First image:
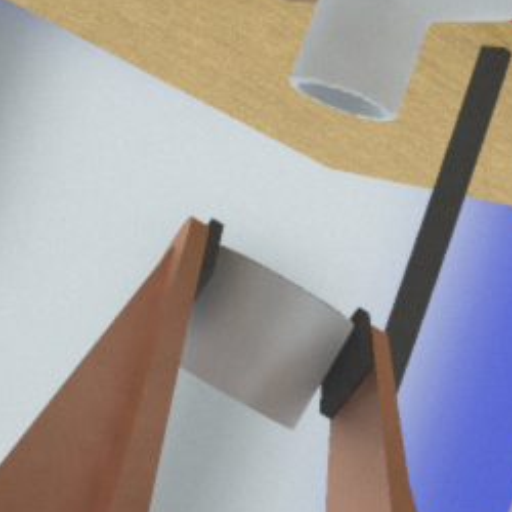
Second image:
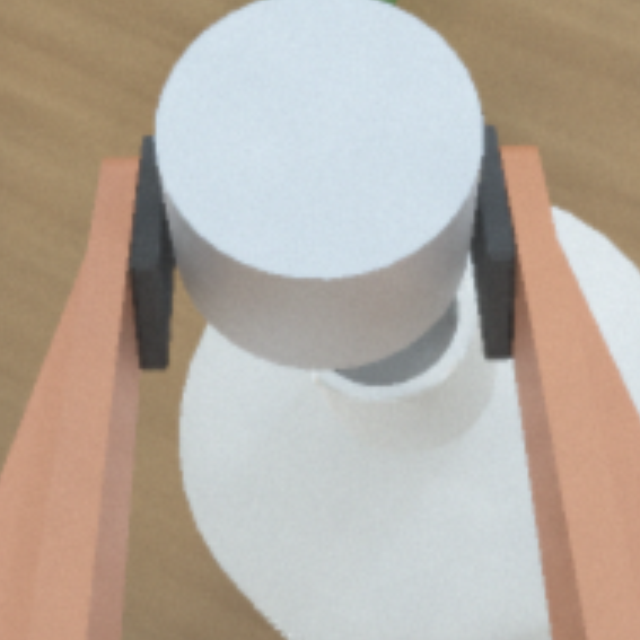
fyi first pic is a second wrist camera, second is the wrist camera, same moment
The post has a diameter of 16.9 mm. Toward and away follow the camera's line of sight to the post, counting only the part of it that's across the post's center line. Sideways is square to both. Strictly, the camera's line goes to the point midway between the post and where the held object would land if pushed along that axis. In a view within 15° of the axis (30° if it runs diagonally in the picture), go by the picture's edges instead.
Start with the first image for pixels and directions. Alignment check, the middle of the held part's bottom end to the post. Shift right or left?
Left

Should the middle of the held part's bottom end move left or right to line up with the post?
Left

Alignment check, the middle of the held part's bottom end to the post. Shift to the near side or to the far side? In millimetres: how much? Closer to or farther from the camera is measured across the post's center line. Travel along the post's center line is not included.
5 mm to the far side

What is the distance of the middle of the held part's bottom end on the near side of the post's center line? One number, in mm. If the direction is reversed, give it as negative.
5

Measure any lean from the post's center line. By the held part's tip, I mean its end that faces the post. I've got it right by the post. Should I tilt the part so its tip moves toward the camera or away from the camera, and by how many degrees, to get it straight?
Tip toward the camera, 2°

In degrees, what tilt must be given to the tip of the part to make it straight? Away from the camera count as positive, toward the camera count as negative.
-2°

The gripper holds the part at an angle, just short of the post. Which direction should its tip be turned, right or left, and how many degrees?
Left, 10 degrees

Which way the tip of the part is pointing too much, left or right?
It points too much to the right.
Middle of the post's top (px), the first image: [341, 100]
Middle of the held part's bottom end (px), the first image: [284, 284]
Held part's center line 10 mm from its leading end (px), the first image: [248, 345]
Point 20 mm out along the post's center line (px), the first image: [296, 227]
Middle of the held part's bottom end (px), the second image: [322, 234]
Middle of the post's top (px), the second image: [383, 315]
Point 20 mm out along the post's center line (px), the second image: [341, 224]
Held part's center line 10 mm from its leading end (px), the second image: [320, 176]
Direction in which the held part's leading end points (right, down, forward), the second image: [-0.01, 0.60, 0.80]
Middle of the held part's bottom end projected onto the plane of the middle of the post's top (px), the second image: [385, 365]
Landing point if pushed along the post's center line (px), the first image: [351, 97]
